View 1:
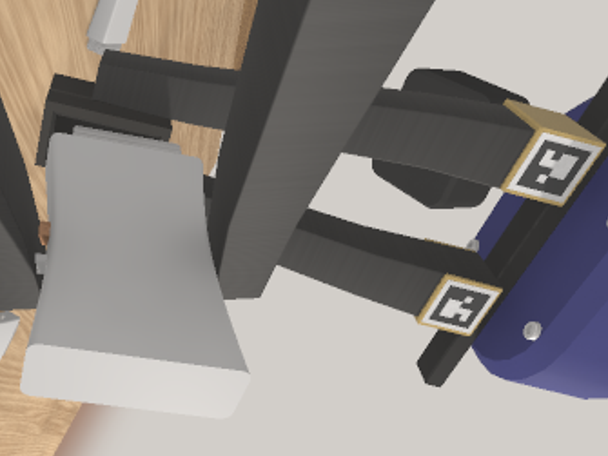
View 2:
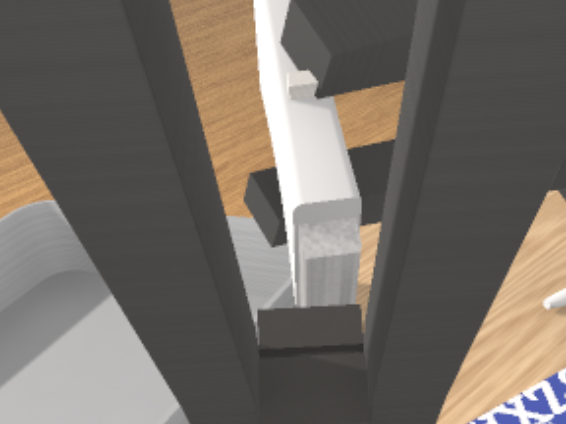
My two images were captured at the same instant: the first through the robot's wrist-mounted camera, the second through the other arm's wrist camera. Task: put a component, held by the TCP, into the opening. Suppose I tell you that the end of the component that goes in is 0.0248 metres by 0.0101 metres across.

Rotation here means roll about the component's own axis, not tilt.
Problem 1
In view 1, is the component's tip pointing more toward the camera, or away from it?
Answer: away

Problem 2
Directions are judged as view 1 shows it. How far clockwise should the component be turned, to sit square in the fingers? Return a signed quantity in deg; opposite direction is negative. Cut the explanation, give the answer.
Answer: -14.7

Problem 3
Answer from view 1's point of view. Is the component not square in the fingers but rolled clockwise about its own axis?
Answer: yes
